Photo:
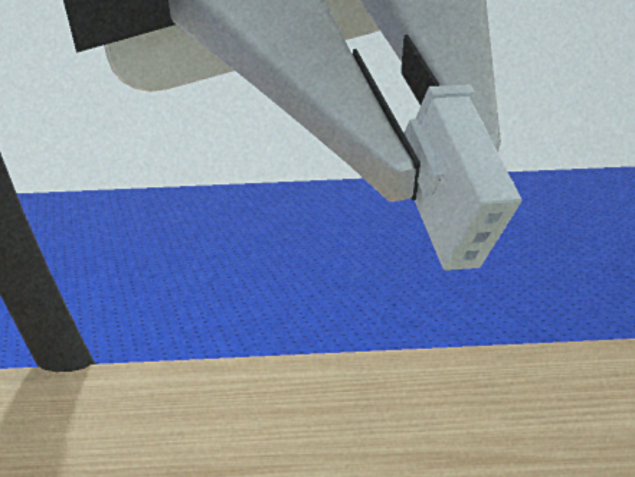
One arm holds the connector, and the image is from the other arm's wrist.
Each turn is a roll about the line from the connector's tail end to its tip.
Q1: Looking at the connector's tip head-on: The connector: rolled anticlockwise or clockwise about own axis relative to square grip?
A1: Clockwise
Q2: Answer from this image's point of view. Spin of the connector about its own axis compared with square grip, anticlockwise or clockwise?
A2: Clockwise
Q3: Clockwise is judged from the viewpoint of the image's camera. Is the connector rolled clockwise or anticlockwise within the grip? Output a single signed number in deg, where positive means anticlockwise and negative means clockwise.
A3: -14
